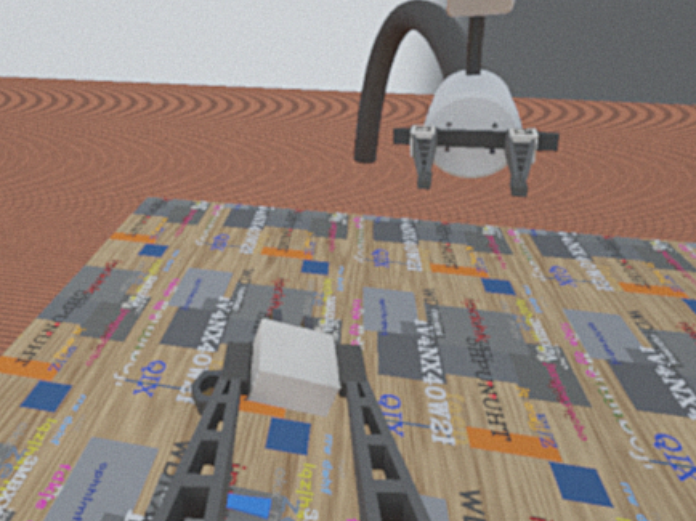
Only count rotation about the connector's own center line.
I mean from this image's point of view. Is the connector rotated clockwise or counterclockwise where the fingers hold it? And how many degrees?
17.0° clockwise

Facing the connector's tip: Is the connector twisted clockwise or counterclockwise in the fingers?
Counterclockwise

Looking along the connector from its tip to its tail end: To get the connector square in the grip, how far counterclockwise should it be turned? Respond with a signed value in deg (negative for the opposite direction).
-17.0

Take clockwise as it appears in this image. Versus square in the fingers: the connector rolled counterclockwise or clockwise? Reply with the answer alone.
Clockwise
